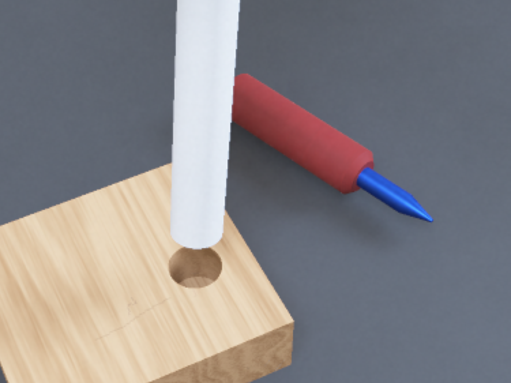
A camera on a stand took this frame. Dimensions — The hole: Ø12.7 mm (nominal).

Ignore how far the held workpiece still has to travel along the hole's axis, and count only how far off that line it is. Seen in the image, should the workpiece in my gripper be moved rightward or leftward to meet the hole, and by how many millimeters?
Leftward, 1 mm

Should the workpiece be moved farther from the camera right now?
Yes

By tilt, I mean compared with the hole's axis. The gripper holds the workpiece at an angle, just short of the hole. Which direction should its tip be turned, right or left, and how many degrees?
Right, 5 degrees

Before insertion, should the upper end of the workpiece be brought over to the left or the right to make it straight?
left

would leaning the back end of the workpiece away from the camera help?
no

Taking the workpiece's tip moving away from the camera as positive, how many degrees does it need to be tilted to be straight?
11°
